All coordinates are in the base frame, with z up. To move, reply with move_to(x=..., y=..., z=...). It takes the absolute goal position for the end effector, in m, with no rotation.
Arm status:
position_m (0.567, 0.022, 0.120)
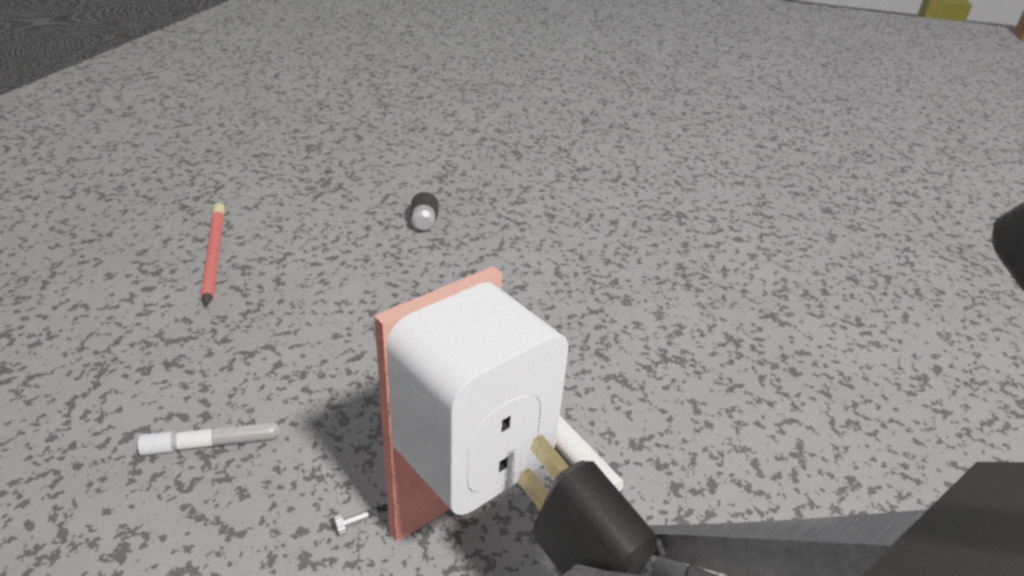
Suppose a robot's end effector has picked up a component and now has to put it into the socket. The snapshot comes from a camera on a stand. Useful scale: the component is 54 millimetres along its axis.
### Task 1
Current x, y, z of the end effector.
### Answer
(0.567, 0.022, 0.120)
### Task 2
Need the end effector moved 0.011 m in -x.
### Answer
move_to(x=0.556, y=0.022, z=0.120)
